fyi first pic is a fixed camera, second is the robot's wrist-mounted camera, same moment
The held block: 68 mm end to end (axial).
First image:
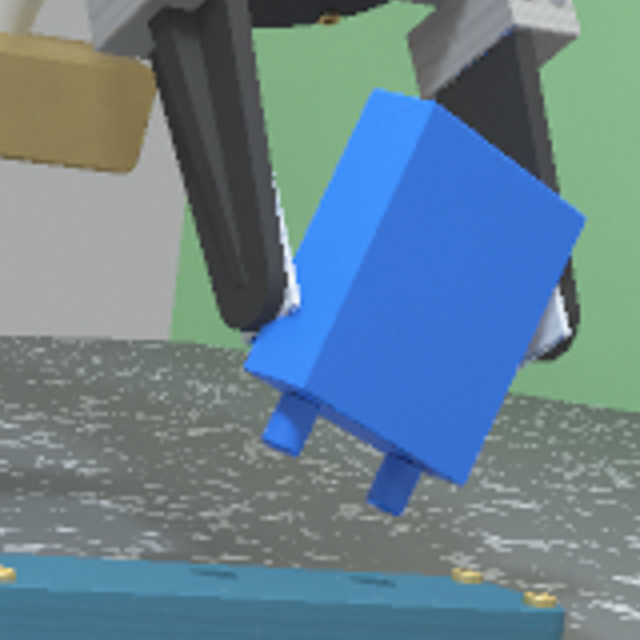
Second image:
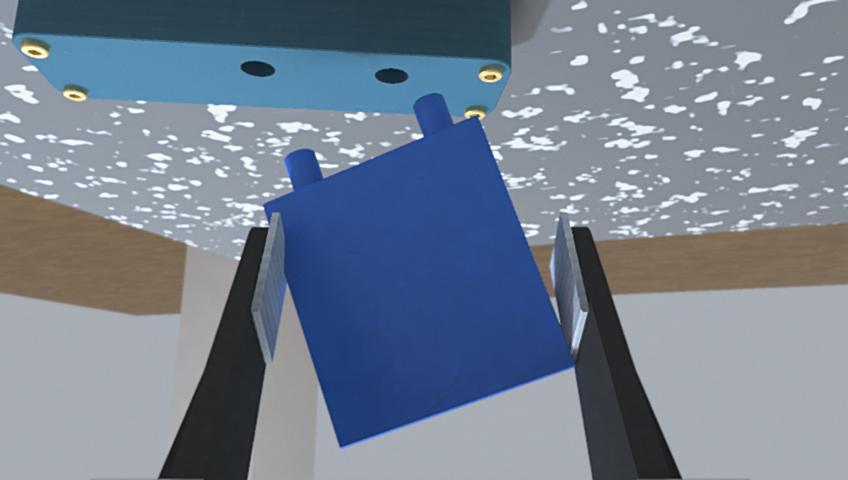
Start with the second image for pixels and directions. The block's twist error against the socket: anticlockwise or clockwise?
The twist error is anticlockwise.
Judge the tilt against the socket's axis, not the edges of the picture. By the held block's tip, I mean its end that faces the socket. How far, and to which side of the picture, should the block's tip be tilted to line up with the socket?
20.5° to the right
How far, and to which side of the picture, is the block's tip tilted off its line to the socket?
20.5° to the left
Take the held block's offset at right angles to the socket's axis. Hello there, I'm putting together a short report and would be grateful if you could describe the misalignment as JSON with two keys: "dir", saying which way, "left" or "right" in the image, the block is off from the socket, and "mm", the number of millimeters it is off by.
{"dir": "right", "mm": 10}
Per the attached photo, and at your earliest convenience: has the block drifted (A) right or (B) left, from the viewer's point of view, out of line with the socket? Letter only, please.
A
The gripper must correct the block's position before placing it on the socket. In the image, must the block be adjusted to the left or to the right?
To the left
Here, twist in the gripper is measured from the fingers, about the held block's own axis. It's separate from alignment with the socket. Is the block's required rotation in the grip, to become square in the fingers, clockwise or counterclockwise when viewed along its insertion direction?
Clockwise
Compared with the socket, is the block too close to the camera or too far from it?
Too close
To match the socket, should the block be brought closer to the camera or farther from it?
Farther
